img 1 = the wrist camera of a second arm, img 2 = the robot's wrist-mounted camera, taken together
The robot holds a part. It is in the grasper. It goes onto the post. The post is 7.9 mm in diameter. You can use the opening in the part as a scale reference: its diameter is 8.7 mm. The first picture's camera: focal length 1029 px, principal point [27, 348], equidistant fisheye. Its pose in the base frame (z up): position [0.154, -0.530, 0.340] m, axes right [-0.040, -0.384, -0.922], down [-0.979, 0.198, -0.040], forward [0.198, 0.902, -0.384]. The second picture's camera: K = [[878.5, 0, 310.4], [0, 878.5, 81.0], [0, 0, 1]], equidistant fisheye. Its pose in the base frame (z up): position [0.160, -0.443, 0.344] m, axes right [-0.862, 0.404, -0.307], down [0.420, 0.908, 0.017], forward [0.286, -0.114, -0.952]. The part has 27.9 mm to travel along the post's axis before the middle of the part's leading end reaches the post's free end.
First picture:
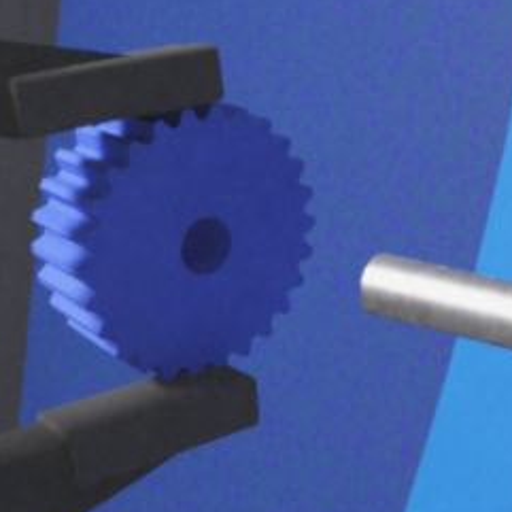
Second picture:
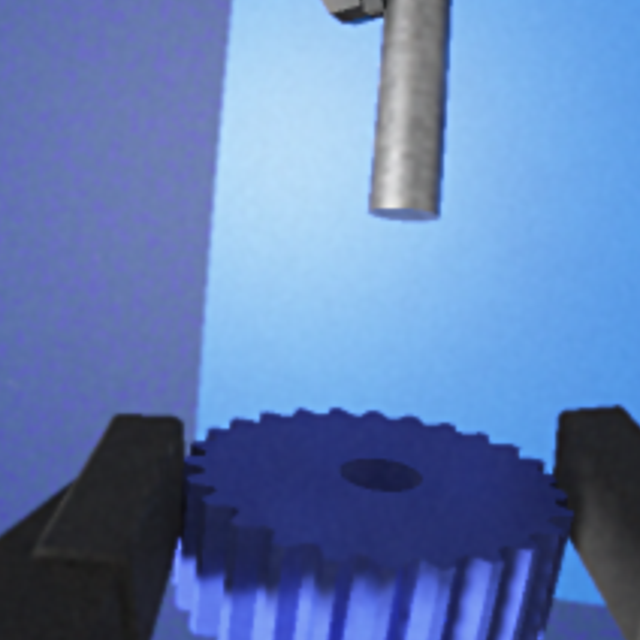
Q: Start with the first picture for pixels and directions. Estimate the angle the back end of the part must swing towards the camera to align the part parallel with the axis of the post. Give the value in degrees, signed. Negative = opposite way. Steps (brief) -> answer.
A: Leading end at [206, 246]
10 mm back along its center line: [168, 229]
If it were straight, that would be at [154, 235]
The difference has a component of 11.2 px away from the camera
At about 4.3 px/mm, that's 11.2 / 4.3 = 2.6 mm
Its back end leans asin(2.6 / 10) = 15° that way, so its leading end points towards the camera
Answer: 15

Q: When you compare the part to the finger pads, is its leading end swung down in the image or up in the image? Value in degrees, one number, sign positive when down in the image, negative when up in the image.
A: 7

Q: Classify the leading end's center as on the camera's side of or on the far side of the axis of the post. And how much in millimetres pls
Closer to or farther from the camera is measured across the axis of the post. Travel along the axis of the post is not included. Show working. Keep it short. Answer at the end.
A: The first picture: leading end at [206, 246], post at [376, 283]
The second picture: leading end at [380, 474], post at [403, 215]
Let g be the gap along the axis, d the offset away from the first picture's camera, and s the offset downward in the first picture
s ≈ 0.0 mm
In the first picture it looks 24.7 mm out along the axis: 0.89 g - 0.46 d = 24.7
In the second picture it looks 27.4 mm out along the axis: 0.98 g + 0.17 d - 0.05 s = 27.4
Solving: g = 27.9 mm, d = 0.3 mm
Answer: 0.3 mm to the far side

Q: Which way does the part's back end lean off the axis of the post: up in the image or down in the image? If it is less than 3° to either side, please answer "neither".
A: up
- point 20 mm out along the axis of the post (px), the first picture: [251, 256]
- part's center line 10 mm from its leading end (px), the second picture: [368, 555]
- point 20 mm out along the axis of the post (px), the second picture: [388, 400]
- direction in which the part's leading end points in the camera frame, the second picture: [0.11, -0.99, 0.03]
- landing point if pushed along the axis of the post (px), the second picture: [403, 215]
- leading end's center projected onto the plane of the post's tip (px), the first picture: [376, 283]
